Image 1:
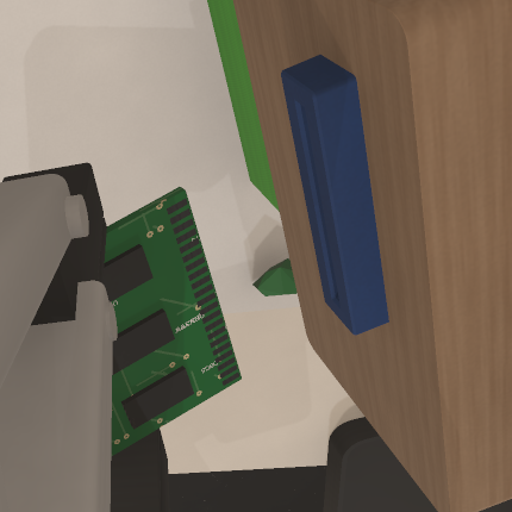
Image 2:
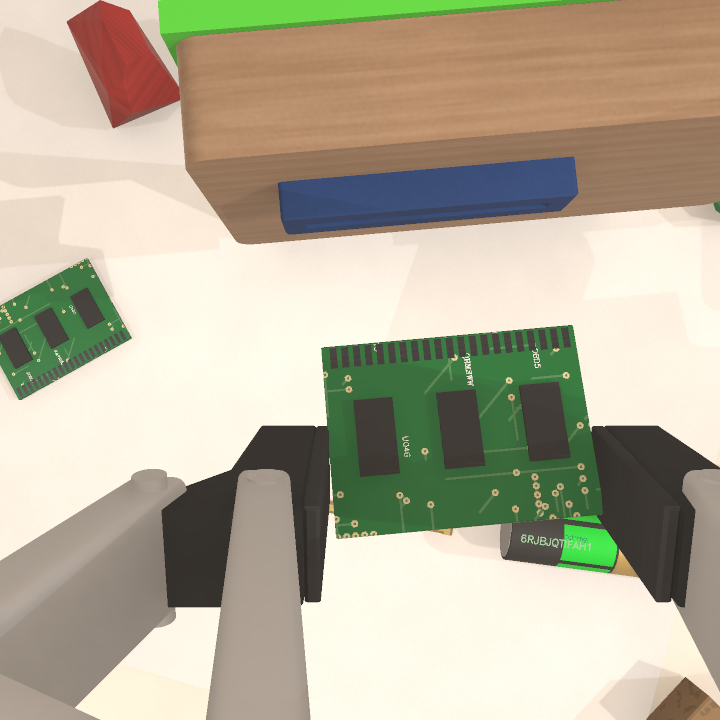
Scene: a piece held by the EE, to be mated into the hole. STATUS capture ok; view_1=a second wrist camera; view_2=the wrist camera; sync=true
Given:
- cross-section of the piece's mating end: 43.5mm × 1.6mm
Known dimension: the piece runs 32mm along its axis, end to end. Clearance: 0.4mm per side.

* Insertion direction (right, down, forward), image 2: [-0.09, -0.99, 0.06]
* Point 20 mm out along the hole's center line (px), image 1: (214, 255)
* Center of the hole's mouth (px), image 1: (319, 212)
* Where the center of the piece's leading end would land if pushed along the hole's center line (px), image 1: (343, 237)
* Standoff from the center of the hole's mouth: 23.5 mm
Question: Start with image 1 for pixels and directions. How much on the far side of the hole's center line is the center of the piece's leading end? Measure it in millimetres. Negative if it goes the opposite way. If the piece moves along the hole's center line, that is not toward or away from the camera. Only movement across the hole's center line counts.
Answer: -6.0
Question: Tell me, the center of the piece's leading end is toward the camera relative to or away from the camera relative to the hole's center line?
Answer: Toward
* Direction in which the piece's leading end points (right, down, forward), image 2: [-0.09, -0.96, 0.26]
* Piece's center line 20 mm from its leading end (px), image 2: (460, 451)
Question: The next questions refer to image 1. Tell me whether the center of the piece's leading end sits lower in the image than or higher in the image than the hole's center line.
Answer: Lower
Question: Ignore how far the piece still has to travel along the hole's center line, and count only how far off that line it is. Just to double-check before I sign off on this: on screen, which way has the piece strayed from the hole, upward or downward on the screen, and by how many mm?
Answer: Downward, 5.5 mm
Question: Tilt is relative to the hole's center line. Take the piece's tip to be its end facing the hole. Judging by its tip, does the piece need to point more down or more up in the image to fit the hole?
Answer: down
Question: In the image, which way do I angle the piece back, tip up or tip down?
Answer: Tip down
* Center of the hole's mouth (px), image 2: (427, 215)
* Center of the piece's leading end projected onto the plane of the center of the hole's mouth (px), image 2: (433, 203)
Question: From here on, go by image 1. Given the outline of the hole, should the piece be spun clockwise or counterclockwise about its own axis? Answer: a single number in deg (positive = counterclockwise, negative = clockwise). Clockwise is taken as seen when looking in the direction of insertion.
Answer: 0
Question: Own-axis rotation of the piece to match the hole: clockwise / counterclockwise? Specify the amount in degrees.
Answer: 0°
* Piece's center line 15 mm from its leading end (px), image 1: (139, 333)
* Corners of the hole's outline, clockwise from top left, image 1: (296, 103), (303, 109), (339, 305), (332, 298)
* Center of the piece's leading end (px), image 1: (214, 290)
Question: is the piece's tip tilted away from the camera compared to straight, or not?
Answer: yes
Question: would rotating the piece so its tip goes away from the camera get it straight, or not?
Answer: no
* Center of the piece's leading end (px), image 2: (446, 337)
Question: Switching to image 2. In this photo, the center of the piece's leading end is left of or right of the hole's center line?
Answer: Right
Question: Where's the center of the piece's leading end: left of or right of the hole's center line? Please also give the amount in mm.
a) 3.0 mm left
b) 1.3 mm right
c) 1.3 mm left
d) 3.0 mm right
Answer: b
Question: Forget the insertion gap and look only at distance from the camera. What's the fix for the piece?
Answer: Move it away from the camera.
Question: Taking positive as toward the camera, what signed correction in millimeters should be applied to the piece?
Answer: -8.1 mm
